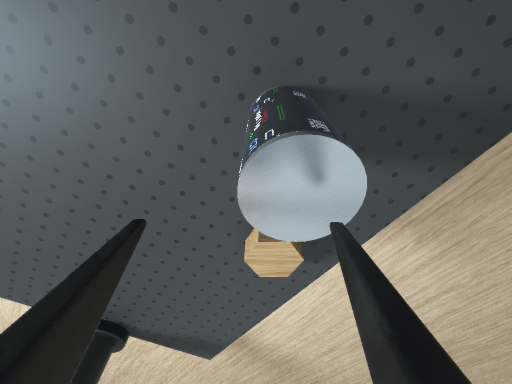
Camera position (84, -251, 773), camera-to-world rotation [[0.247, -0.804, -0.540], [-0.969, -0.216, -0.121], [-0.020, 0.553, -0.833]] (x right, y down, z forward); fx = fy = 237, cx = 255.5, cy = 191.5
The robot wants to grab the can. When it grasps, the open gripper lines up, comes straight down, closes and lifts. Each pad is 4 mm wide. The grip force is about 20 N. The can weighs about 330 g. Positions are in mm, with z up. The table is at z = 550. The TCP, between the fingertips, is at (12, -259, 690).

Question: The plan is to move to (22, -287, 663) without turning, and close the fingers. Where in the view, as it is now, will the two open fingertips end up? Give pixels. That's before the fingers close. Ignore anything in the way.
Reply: (216, 184) and (372, 186)

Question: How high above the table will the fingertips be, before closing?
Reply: 113 mm

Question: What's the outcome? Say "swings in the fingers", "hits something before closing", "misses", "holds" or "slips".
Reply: holds

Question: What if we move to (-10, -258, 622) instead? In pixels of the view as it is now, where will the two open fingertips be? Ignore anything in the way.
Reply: (181, 182) and (294, 184)

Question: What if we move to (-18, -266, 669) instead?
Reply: (172, 236) and (312, 238)

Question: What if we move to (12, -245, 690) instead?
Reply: (114, 215) and (300, 218)

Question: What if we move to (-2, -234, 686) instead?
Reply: (97, 226) and (269, 228)
